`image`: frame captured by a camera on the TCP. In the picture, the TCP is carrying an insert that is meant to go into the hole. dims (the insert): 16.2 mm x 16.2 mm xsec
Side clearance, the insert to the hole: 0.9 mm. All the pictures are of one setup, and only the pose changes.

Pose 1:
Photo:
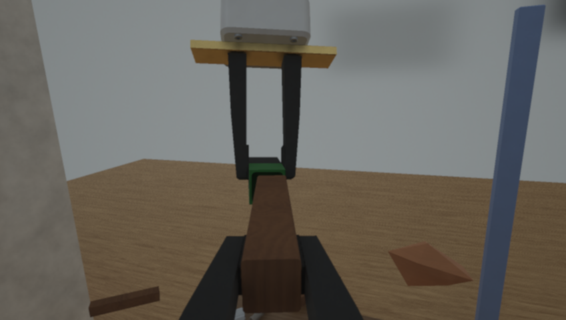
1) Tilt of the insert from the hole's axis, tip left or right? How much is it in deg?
5 degrees right

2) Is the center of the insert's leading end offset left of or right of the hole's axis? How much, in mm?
2.3 mm right

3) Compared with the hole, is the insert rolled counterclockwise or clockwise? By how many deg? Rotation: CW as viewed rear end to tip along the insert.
2 degrees counterclockwise

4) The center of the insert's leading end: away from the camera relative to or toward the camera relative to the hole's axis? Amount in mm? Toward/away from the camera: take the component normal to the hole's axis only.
0.7 mm away

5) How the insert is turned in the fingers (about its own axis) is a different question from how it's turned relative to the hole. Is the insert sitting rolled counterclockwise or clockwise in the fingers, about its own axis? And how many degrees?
1 degree counterclockwise

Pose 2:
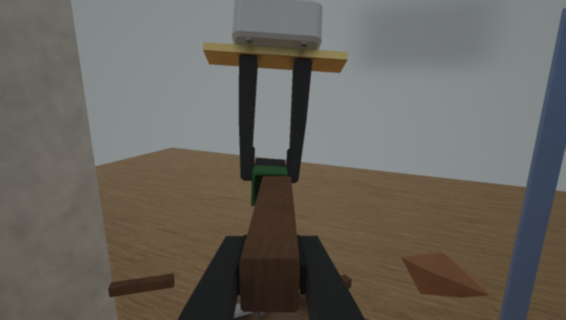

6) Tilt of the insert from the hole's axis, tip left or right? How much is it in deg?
2 degrees right

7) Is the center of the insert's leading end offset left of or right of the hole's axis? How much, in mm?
4.5 mm right

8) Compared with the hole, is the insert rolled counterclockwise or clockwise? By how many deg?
3 degrees counterclockwise

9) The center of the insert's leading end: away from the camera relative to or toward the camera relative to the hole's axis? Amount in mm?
2.1 mm toward

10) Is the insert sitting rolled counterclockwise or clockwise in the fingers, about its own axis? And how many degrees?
0 degrees
